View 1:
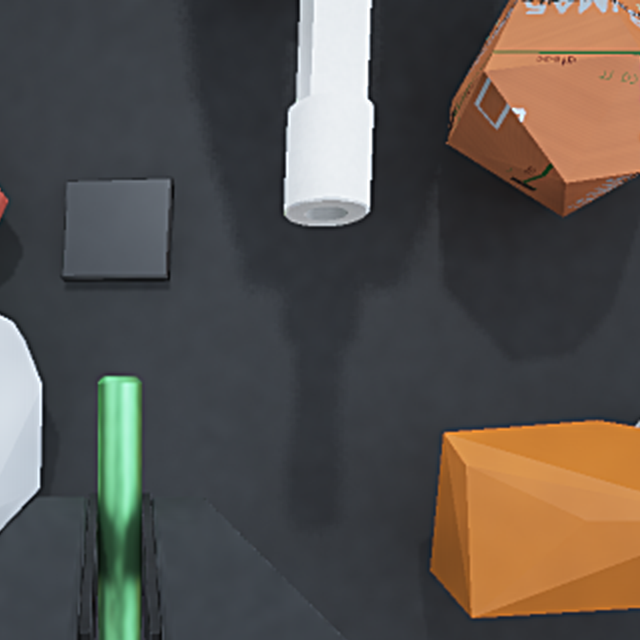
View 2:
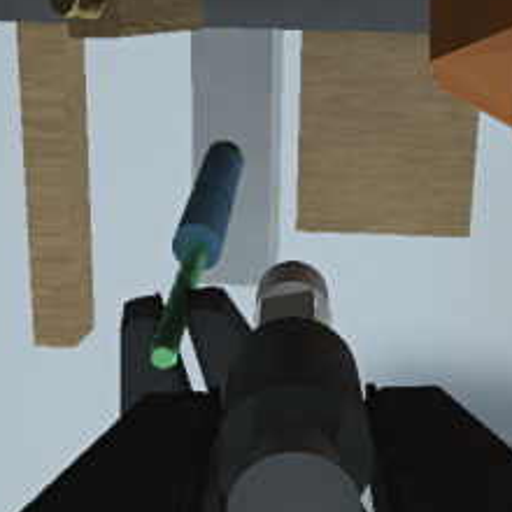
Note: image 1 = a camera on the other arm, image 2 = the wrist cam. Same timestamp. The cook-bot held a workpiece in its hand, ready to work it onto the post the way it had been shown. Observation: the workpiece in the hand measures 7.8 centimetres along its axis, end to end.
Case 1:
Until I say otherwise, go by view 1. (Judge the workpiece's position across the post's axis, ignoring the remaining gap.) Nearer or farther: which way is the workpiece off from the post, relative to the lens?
Farther
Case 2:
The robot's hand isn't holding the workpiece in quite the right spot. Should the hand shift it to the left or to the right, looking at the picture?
It should shift it to the left.
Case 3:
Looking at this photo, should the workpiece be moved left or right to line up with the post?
It should be moved left.
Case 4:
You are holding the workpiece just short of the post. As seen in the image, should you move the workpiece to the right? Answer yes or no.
No
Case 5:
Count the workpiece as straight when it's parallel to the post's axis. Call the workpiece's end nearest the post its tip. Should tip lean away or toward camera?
away
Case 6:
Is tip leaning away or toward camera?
toward
